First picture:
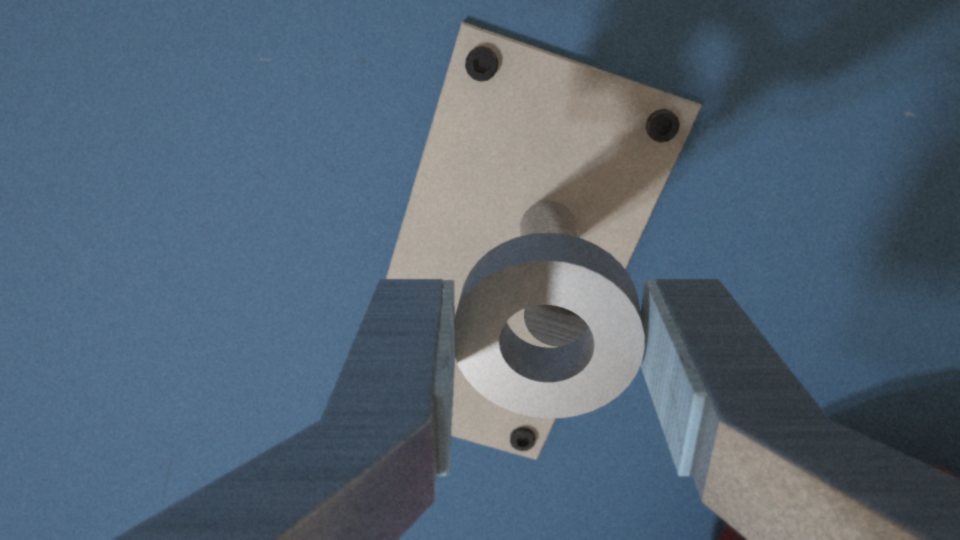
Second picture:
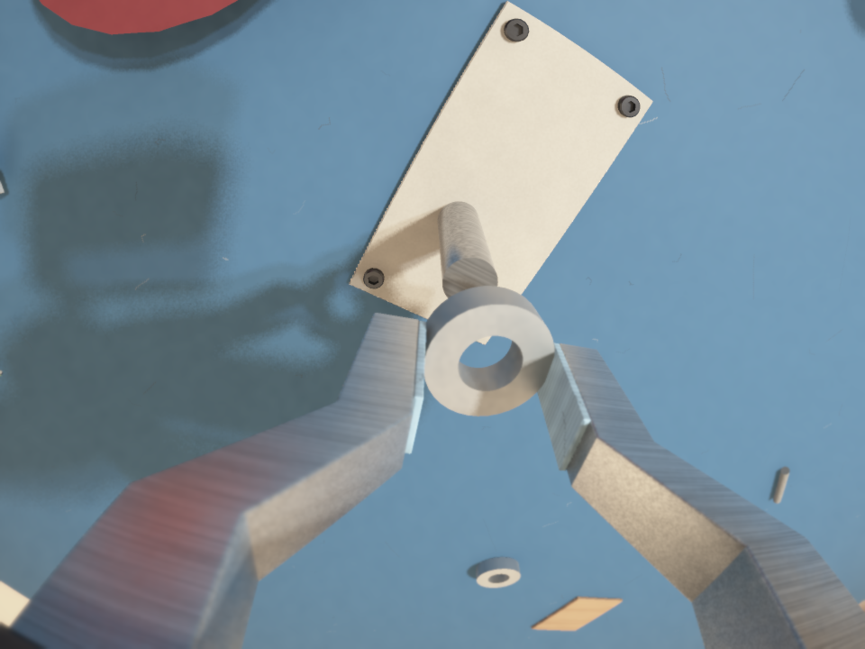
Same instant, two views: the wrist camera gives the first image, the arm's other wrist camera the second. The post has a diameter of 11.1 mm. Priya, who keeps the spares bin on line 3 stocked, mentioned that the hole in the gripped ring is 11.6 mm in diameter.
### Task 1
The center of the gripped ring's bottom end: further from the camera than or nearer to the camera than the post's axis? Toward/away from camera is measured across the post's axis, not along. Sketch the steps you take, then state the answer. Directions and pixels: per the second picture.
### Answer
The second picture: leading end at (482, 342), post at (470, 283)
The first picture: leading end at (548, 311), post at (561, 314)
Let g be the gap along the axis, d the offset away from the second picture's camera, and s the offset to the right in the second picture
s ≈ 0.2 mm
In the second picture it looks 11.2 mm out along the axis: 0.47 g + 0.88 d = 11.2
In the first picture it looks -0.7 mm out along the axis: 0.49 g - 0.85 d + 0.18 s = -0.7
Solving: g = 10.7 mm, d = 7.0 mm
So: Further
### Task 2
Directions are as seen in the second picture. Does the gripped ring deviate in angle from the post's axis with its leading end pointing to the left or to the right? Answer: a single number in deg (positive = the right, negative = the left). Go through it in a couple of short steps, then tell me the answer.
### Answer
Leading end at (482, 342)
10 mm back along its center line: (494, 372)
If it were straight, that would be at (488, 376)
The difference has a component of 6.2 px to the right
At about 5.92 px/mm, that's 6.2 / 5.92 = 1.0 mm
Its rear end leans asin(1.0 / 10) = 6° that way, so its leading end points to the left
So: -6
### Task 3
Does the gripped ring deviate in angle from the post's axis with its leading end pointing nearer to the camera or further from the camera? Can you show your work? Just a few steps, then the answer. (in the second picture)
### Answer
If it were straight, the gripped ring would be seen about 36° from end-on
It's seen about 34° from end-on
Its rear end leans 36 - 34 = 2° nearer to the camera, so its leading end points further from the camera
So: Further
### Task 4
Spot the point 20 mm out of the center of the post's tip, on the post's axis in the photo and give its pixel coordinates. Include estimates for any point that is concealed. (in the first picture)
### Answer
(573, 394)
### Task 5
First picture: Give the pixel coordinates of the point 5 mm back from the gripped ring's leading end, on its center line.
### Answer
(546, 333)
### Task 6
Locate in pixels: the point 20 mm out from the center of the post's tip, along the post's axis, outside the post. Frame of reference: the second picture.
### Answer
(480, 340)
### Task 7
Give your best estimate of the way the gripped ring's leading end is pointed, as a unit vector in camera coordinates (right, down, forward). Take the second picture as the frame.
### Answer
[-0.12, -0.49, 0.87]
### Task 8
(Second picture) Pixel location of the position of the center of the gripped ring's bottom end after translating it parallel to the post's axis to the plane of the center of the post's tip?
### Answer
(476, 312)
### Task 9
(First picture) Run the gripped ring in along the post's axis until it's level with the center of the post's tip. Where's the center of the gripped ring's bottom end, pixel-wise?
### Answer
(544, 276)
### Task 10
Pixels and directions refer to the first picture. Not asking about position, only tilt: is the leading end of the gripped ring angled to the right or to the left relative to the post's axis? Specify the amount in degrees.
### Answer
5° right
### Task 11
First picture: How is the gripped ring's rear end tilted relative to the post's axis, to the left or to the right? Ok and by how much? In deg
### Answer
5° left
